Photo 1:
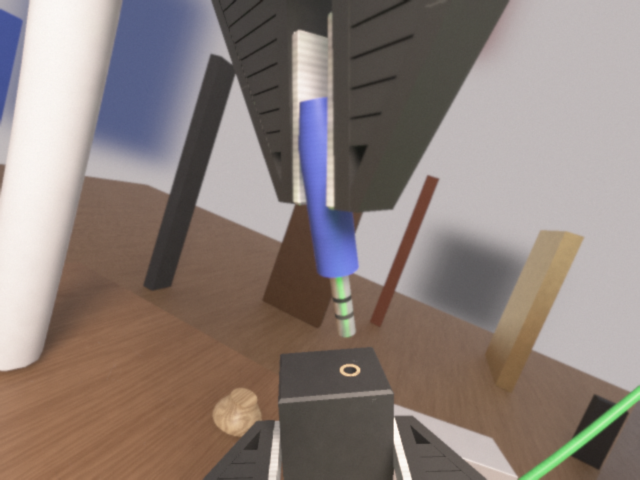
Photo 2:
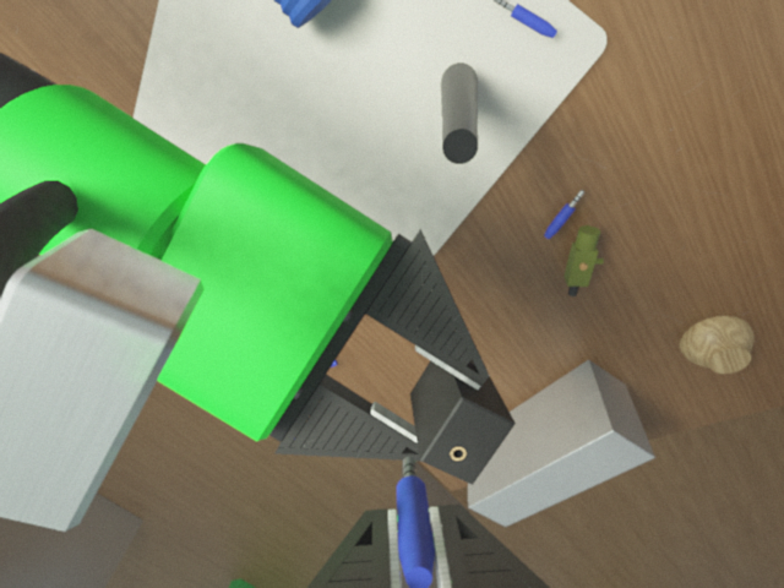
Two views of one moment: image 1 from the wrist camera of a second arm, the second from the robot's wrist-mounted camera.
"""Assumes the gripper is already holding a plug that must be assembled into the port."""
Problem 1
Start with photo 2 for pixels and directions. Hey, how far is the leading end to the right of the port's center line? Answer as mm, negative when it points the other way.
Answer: -15.9
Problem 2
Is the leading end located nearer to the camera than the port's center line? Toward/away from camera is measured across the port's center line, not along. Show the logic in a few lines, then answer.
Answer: Photo 2: leading end at x=408, y=461, port at x=458, y=453
Photo 1: leading end at x=346, y=333, port at x=350, y=370
Let g be the gap along the axis, d the offset away from photo 2's camera, and s the offset to the right in photo 2
s ≈ -15.9 mm
In photo 2 it looks -1.4 mm out along the axis: 0.61 g + 0.79 d + 0.06 s = -1.4
In photo 1 it looks 6.6 mm out along the axis: 0.84 g + 0.41 d + 0.35 s = 6.6
Solving: g = 23.7 mm, d = -18.9 mm
Answer: yes
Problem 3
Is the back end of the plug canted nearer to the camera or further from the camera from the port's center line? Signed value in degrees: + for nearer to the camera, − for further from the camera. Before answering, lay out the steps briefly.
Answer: Leading end at x=408, y=461
30 mm back along its center line: x=414, y=532
If it were straight, that would be at x=418, y=548
The difference has a component of 15.8 px nearer to the camera
At about 3.61 px/mm, that's 15.8 / 3.61 = 4.4 mm
Its back end leans asin(4.4 / 30) = 8° that way, so its leading end points further from the camera
Answer: 8
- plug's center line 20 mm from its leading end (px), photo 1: x=333, y=237
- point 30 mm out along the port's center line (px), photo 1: x=347, y=266
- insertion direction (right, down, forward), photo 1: [0.04, 0.98, 0.20]
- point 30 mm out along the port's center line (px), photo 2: x=477, y=520
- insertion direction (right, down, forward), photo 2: [-0.02, -0.26, 0.96]
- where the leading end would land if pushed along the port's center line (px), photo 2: x=403, y=415
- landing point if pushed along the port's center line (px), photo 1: x=349, y=440
